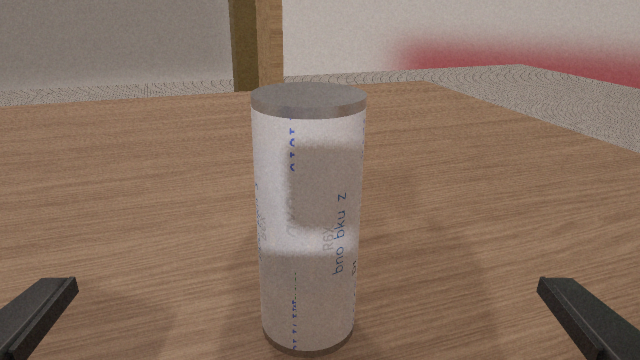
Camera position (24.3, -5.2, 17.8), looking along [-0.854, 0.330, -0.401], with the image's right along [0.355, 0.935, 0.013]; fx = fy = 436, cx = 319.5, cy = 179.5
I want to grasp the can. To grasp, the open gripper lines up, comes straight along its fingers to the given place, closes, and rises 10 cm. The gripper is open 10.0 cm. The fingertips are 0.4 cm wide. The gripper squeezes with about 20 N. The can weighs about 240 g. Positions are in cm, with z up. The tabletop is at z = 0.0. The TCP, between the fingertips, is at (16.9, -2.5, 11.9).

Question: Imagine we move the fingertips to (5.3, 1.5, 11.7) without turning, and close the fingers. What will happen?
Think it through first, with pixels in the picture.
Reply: Open fingertips: (203, 126) and (412, 128)
Their height above the table: 11.7 cm
Way in: clear.
The fingers overlap it by 2.9 cm from their tips.
Width at the pads: 5.2 cm
Once gripped, the pads press on it head-on.
Weight: about 240 g
Center of mass: (308, 221)
The pads can hold that.
Answer: It's held firmly, and lifts cleanly.
